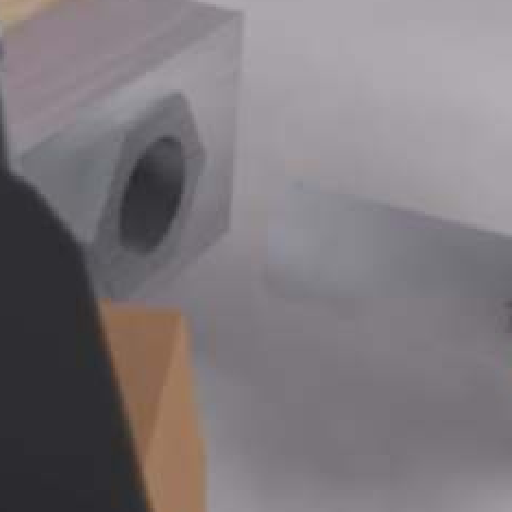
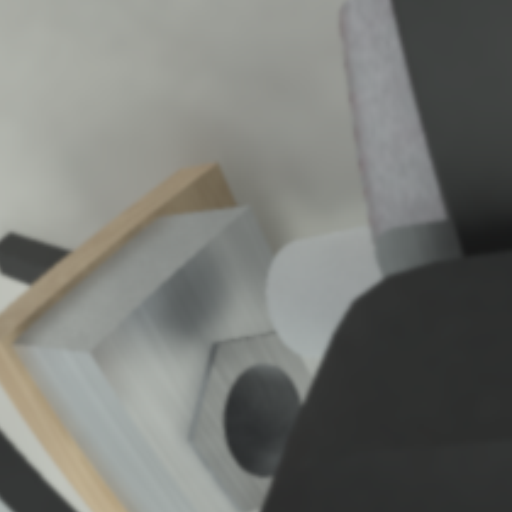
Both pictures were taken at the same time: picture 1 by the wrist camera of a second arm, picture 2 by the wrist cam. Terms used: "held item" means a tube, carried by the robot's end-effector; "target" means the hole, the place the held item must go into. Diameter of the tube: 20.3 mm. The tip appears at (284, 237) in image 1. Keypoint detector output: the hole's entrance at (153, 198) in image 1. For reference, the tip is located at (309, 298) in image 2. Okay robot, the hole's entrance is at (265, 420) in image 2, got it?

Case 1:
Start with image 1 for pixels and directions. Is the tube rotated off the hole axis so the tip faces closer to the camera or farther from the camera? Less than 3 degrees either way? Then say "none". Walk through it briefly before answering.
If it were straight, the tube would be seen about 70° from end-on
It's seen about 75° from end-on
Its tail end leans 75 - 70 = 5° farther from the camera, so its tip points closer to the camera
Final answer: Closer
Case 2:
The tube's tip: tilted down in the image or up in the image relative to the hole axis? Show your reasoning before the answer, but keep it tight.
Tip at (284, 237)
30 mm back along its center line: (464, 289)
If it were straight, that would be at (459, 296)
The difference has a component of 8.8 px up in the image
At about 6.28 px/mm, that's 8.8 / 6.28 = 1.4 mm
Its tail end leans asin(1.4 / 30) = 3° that way, so its tip points down in the image
Final answer: Down
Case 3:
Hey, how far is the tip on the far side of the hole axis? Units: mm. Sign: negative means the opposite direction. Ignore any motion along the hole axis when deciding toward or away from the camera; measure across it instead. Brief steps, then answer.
Image 1: tip at (284, 237), hole at (153, 198)
Image 2: tip at (309, 298), hole at (265, 420)
Let g be the gap along the axis, d the offset away from image 1's camera, and s the offset downward in image 1
s ≈ -0.9 mm
In image 1 it looks 23.3 mm out along the axis: 0.9 g + 0.43 d = 23.3
In image 2 it looks -21.6 mm across the axis (down is positive): -0.97 d - 0.24 s = -21.6
Solving: g = 15.1 mm, d = 22.5 mm
Final answer: 22.5
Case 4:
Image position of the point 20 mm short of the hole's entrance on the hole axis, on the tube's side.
(264, 236)
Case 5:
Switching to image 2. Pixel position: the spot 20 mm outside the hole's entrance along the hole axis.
(344, 429)
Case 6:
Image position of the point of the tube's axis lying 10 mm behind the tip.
(350, 292)
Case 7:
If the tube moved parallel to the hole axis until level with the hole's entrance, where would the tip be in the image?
(251, 299)
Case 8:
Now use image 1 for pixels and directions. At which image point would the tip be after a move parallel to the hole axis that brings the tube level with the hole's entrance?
(206, 210)
